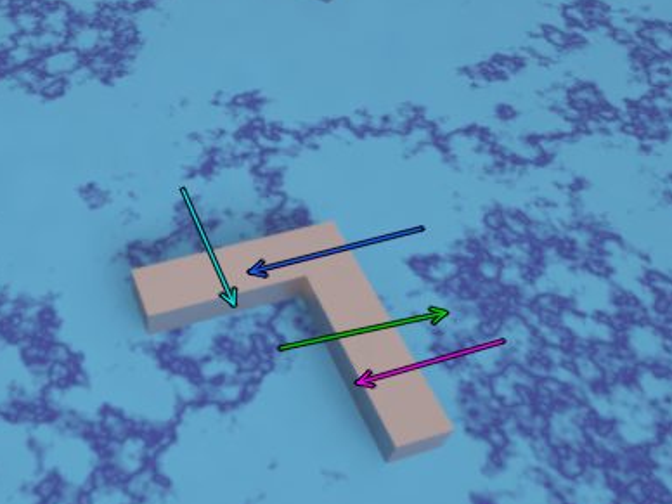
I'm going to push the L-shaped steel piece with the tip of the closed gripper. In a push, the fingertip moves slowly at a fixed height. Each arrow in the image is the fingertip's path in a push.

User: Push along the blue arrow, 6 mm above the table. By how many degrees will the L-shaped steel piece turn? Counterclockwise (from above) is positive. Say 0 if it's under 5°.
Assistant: 37
